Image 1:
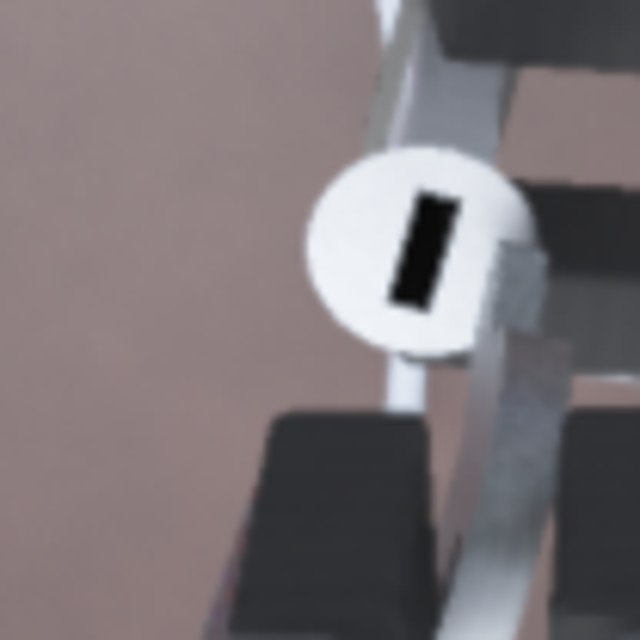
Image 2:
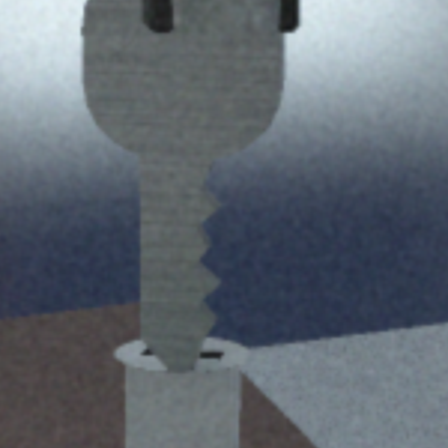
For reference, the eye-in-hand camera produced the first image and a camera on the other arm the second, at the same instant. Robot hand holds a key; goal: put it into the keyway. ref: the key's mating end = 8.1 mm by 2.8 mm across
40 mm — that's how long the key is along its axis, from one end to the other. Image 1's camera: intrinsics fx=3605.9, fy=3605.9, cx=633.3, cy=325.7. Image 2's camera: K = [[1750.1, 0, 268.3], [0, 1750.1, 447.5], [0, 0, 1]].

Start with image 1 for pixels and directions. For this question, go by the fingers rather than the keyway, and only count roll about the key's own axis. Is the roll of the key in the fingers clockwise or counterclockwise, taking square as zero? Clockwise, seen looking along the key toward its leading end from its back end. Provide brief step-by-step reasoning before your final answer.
Across its leading end, its midline runs from (492,256) to (535,267)
Square in the fingers, that would run from (491,262) to (536,261)
So it's rolled about 17° clockwise
So: Clockwise

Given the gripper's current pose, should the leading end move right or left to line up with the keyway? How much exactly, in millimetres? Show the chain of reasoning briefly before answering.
Leading end at (514,261), keyway at (423,251)
Gap along the axis ≈ 0.2 mm
Pushed straight in, it lands at (514,260)
Its miss has a component of 90.9 px right
Scale that way ≈ 16.34 px/mm
Offset = 90.9 / 16.34 = 5.6 mm
So: Left, 5.6 mm

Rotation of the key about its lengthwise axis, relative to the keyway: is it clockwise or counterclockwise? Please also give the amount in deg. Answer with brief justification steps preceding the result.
Across its leading end, its midline runs from (492,256) to (535,267)
Matched to the keyway, that would run from (492,256) to (535,267)
So it's rolled about 0°
So: 0°
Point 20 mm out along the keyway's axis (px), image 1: (401,411)
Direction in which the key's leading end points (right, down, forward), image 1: [0.01, -0.47, 0.88]
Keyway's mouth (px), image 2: (183,353)
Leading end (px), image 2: (182,367)
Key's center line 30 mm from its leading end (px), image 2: (183,64)
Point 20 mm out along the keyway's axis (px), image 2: (183,161)
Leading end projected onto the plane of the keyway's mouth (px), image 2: (182,368)
